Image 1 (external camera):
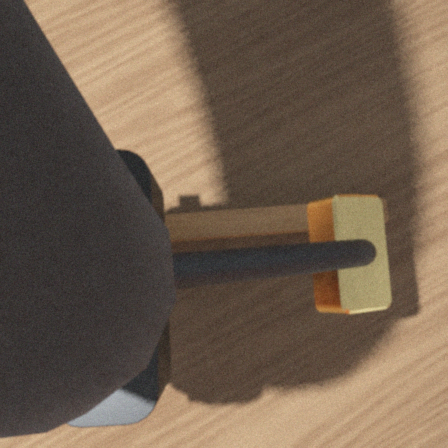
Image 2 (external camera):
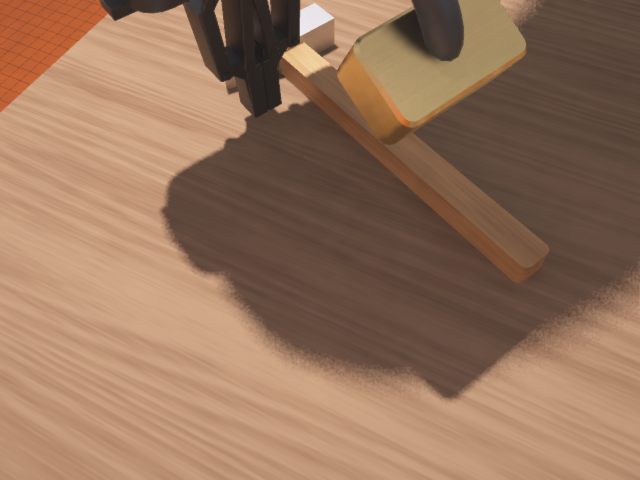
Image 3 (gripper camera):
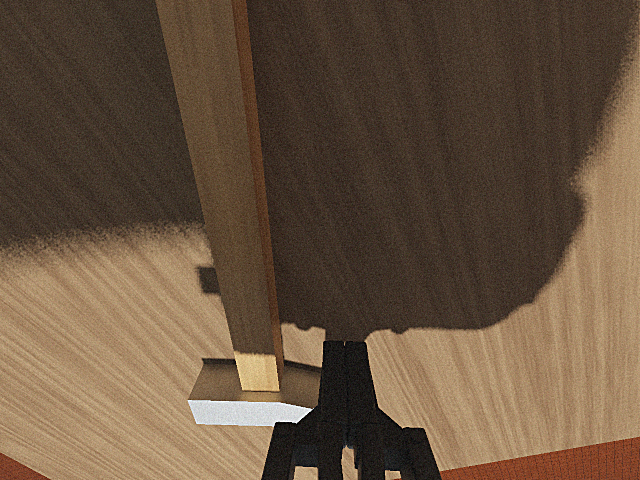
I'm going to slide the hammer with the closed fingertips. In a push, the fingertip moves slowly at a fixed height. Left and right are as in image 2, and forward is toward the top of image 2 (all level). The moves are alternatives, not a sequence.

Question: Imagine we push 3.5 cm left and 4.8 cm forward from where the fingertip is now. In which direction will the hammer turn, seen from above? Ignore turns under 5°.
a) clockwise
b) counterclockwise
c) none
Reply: a

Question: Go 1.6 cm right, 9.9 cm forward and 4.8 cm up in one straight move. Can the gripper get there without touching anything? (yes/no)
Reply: yes

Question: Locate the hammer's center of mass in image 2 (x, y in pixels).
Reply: [300, 57]

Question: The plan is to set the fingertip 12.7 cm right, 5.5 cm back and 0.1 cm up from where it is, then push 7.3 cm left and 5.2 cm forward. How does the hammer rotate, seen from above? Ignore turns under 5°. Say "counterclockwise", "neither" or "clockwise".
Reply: clockwise

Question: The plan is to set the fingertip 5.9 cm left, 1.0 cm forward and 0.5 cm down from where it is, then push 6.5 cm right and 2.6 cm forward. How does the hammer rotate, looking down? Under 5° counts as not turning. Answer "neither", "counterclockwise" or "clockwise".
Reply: neither

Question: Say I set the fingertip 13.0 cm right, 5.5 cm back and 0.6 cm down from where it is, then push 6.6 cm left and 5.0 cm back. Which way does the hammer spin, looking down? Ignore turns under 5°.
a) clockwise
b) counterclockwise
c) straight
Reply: a

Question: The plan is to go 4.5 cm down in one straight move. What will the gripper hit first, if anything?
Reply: The table

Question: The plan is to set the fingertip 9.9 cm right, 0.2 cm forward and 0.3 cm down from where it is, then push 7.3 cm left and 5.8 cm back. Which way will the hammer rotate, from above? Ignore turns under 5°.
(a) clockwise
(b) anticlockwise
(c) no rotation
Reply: a
